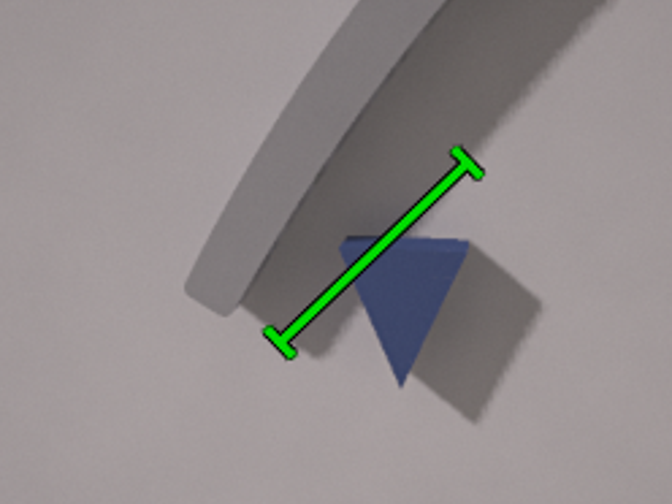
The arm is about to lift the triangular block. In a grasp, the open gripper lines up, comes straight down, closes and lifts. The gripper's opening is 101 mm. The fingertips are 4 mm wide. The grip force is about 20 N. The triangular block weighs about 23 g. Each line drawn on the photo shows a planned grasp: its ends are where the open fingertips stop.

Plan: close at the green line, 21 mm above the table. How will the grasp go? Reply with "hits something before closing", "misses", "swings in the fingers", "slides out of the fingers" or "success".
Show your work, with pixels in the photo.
Open fingertips: (279, 342) and (467, 162)
Way in: clear.
Between the pads: nothing. They close 3 mm short of it.
Answer: misses
